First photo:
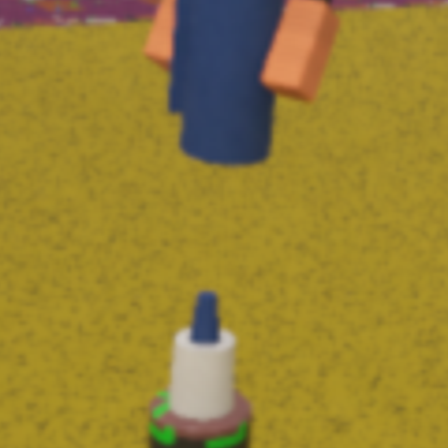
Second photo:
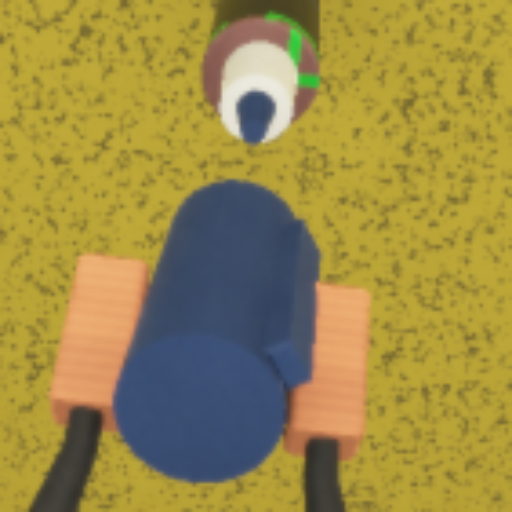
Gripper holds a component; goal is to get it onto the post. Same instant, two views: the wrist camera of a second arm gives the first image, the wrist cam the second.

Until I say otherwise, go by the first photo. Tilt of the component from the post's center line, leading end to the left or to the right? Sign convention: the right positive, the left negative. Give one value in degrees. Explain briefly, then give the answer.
Leading end at [225, 151]
20 mm back along its center line: [235, 33]
If it were straight, that would be at [231, 32]
The difference has a component of 3.3 px to the right
At about 6.39 px/mm, that's 3.3 / 6.39 = 0.5 mm
Its rear end leans asin(0.5 / 20) = 1° that way, so its leading end points to the left
Answer: -1
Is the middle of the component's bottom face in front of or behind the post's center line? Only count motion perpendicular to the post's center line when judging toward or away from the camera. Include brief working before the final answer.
The first photo: leading end at [225, 151], post at [207, 294]
The second photo: leading end at [235, 240], post at [253, 132]
Let g be the gap along the axis, d the offset away from the first photo's camera, and s the offset to the right in the first photo
s ≈ 1.6 mm
In the first photo it looks 23.8 mm out along the axis: 0.92 g + 0.39 d = 23.8
In the second photo it looks 12.0 mm out along the axis: 0.39 g + 0.79 d + 0.48 s = 12.0
Solving: g = 25.1 mm, d = 1.8 mm
Answer: Behind
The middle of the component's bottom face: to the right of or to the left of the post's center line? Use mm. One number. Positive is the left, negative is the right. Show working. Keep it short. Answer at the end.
Leading end at [225, 151], post at [207, 294]
Gap along the axis ≈ 25.0 mm
Pushed straight on, it lands at [217, 290]
Its miss has a component of 9.7 px to the right
Scale that way ≈ 6.01 px/mm
Offset = 9.7 / 6.01 = 1.6 mm
Answer: -1.6
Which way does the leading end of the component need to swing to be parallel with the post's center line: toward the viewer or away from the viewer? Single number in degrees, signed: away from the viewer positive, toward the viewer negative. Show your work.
If it were straight, the component would be seen about 72° from end-on
It's seen about 71° from end-on
Its rear end leans 72 - 71 = 1° toward the viewer, so its leading end points away from the viewer
Answer: -1
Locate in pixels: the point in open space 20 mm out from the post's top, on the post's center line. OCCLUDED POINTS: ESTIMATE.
[213, 183]
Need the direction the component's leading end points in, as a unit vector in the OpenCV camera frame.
[-0.16, 0.91, 0.38]
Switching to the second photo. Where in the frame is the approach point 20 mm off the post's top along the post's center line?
[244, 200]
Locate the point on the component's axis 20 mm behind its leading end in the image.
[214, 337]
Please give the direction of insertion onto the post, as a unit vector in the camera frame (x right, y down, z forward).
[0.04, -0.33, 0.94]
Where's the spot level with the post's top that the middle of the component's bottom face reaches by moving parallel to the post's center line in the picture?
[248, 149]
